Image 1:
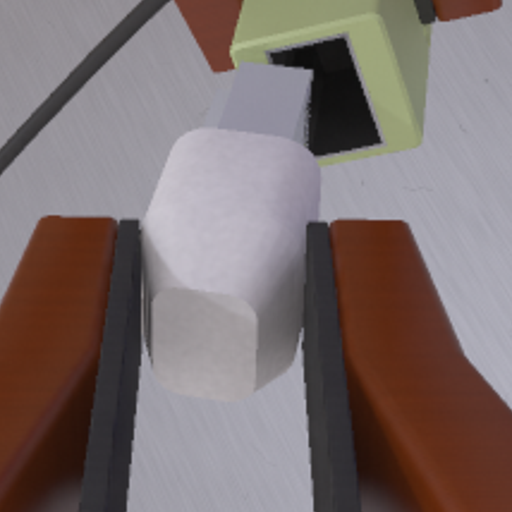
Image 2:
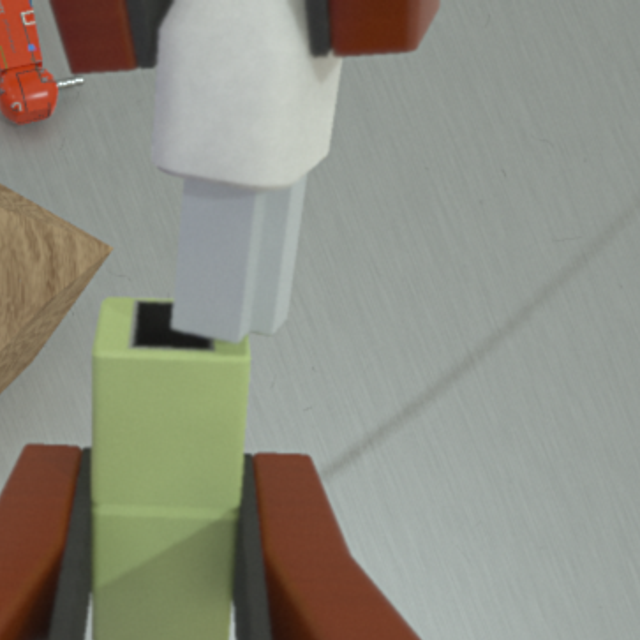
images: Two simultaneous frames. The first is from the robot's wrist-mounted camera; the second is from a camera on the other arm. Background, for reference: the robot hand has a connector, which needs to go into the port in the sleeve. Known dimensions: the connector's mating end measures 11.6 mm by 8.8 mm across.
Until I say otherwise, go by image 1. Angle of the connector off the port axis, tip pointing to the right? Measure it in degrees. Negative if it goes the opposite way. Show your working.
Tip at (274, 116)
30 mm back along its center line: (209, 327)
If it were straight, that would be at (227, 333)
The difference has a component of 18.8 px to the left
At about 12.72 px/mm, that's 18.8 / 12.72 = 1.5 mm
Its rear end leans asin(1.5 / 30) = 3° that way, so its tip points to the right
So: 3
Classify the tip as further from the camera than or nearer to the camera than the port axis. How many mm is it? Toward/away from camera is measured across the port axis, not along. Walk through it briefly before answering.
Image 1: tip at (274, 116), port at (326, 99)
Image 2: tip at (225, 317), port at (172, 324)
Let g be the gap along the axis, d the offset away from image 1's camera, and s the offset to the right in image 1
s ≈ -4.5 mm
In image 1 it looks 2.4 mm out along the axis: 0.57 g + 0.82 d + 0.02 s = 2.4
In image 2 it looks 0.9 mm out along the axis: 0.93 g + 0.32 d + 0.17 s = 0.9
Solving: g = 1.0 mm, d = 2.4 mm
So: Further, 2.4 mm
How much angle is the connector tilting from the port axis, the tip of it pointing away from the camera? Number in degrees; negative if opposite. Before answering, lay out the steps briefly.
Tip at (274, 116)
30 mm back along its center line: (209, 327)
If it were straight, that would be at (227, 333)
The difference has a component of 1.3 px nearer to the camera
At about 9.21 px/mm, that's 1.3 / 9.21 = 0.1 mm
Its rear end leans asin(0.1 / 30) = 0° that way
So: 0
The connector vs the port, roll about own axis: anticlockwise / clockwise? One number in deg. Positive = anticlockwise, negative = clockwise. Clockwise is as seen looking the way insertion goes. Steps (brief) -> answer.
Across its tip, its midline runs from (228, 110) to (321, 122)
Matched to the port, that would run from (231, 124) to (318, 108)
So it's rolled about 21° clockwise
So: -21
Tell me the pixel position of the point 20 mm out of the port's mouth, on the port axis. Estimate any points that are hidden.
(303, 233)
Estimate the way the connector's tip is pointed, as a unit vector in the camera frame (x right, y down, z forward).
[0.20, -0.61, 0.77]
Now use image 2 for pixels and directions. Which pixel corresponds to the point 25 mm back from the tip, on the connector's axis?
(254, 43)
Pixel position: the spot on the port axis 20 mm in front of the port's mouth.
(180, 112)
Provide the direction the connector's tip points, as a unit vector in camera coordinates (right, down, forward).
[-0.07, 0.86, 0.51]
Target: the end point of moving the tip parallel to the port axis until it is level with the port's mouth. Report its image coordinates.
(224, 326)
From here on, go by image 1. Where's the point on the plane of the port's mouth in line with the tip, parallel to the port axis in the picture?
(275, 110)
